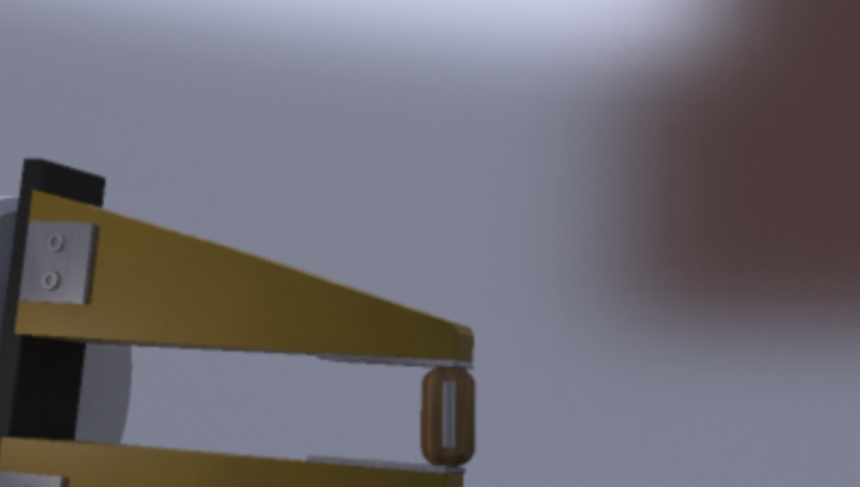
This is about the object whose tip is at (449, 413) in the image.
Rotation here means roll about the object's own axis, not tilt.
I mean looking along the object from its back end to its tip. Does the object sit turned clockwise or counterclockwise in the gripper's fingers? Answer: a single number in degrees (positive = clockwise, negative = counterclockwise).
+5

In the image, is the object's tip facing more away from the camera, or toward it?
Toward
